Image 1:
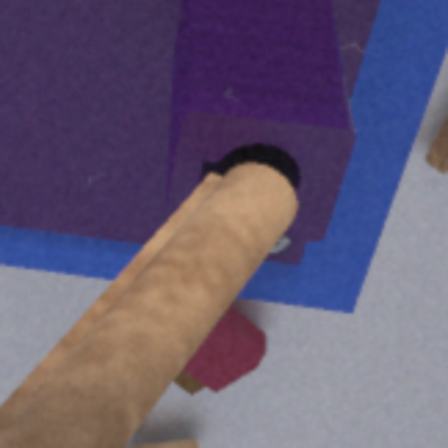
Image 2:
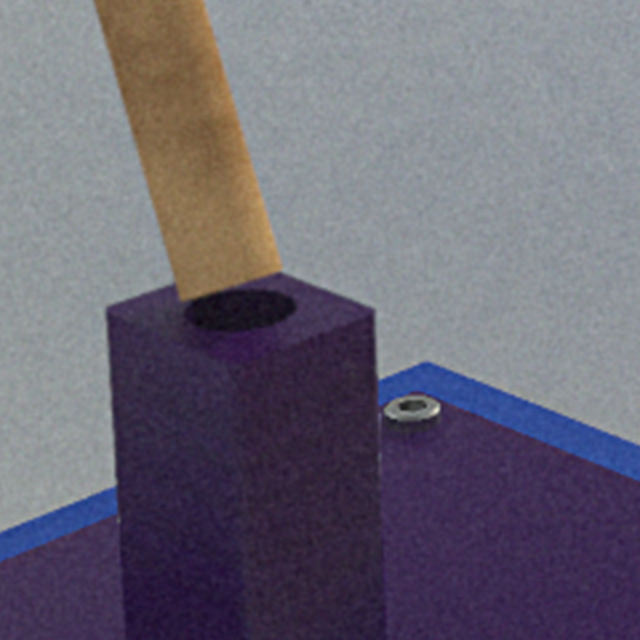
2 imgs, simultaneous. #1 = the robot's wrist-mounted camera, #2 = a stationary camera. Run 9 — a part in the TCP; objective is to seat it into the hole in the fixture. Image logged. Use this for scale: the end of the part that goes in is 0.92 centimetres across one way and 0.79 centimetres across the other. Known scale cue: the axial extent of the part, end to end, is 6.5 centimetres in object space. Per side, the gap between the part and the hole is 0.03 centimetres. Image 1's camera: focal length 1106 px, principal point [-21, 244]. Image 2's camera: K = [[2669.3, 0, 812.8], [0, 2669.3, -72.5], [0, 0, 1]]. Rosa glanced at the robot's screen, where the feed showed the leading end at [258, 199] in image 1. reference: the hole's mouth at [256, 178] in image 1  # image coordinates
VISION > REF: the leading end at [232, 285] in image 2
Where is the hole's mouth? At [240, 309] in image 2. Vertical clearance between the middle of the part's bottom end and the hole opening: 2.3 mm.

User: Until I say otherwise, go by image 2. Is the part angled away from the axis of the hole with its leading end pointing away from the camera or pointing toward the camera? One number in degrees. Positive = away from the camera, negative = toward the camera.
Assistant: -20
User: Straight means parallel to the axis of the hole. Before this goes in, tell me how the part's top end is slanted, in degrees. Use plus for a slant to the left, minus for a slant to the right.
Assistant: +13°
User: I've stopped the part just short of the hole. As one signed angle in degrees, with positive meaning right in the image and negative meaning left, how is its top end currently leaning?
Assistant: -13°
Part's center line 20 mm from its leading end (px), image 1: [170, 307]
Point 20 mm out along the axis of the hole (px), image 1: [263, 312]
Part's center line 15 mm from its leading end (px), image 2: [176, 95]
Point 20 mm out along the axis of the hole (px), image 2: [228, 59]
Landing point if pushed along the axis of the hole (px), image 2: [233, 313]
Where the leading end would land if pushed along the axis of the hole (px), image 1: [257, 185]
